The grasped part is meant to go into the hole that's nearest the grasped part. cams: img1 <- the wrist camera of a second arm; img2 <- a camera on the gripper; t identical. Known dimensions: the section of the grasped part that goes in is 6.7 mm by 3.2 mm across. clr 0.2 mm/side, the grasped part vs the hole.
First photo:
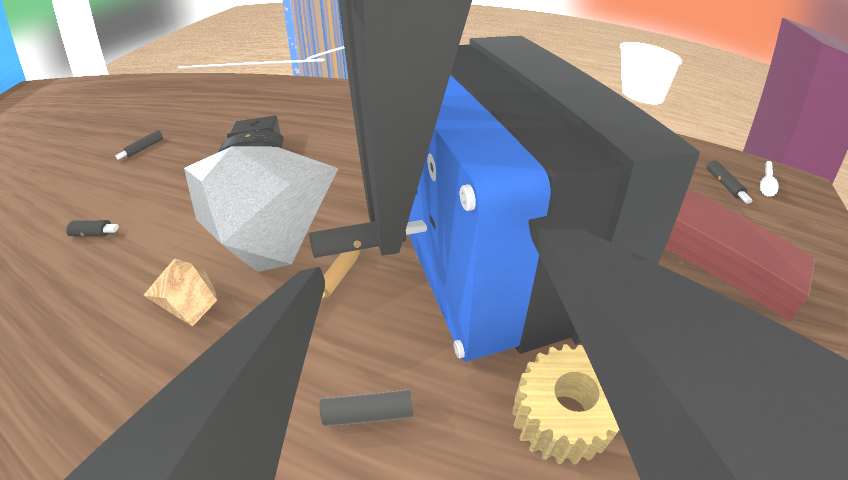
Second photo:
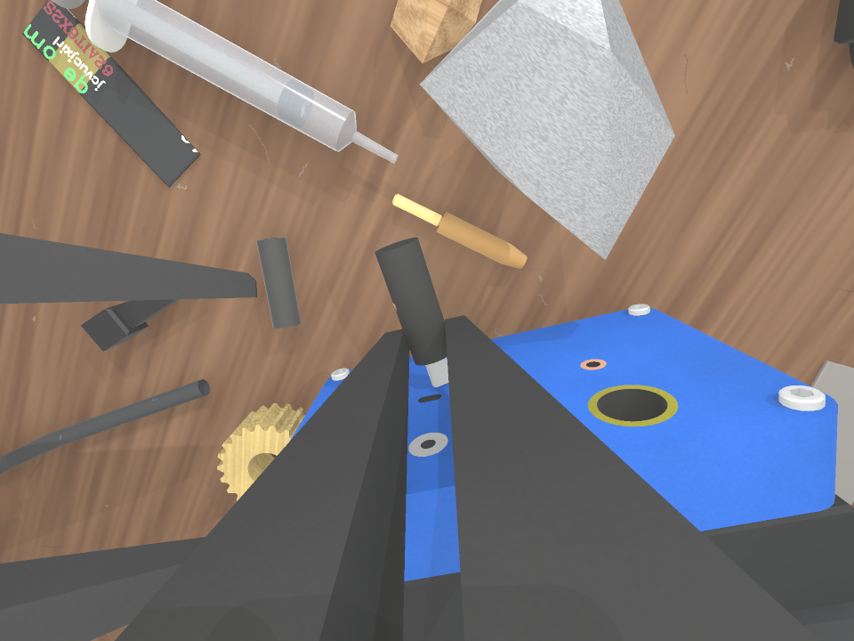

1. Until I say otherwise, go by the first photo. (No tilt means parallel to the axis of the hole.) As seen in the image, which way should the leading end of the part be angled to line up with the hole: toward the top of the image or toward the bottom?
top
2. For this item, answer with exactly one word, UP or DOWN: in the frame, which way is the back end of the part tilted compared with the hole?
UP
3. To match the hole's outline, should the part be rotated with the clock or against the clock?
with
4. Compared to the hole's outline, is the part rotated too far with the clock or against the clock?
against
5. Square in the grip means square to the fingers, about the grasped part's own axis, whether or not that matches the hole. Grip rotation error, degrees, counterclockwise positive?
+15°
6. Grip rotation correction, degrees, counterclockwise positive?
-15°
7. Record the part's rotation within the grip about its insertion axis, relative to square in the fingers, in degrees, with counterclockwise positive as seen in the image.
+15°
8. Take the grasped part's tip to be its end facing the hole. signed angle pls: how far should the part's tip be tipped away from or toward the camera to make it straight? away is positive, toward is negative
-6°
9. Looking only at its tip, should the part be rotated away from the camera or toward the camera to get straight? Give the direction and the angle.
Toward the camera, 6°
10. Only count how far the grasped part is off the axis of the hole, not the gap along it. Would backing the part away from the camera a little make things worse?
Yes
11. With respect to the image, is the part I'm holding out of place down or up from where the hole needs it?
down
